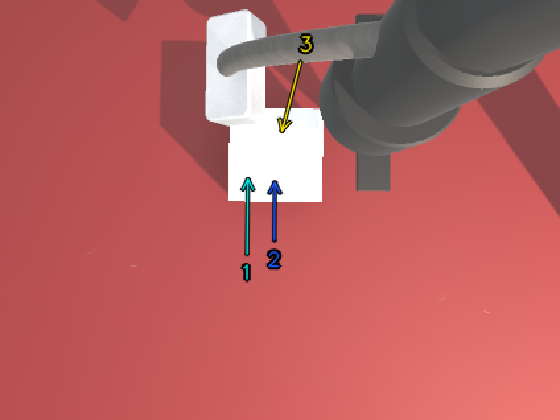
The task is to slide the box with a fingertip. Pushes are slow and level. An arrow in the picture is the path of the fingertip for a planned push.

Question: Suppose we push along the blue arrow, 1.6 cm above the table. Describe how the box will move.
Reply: It slides along with almost no turn.
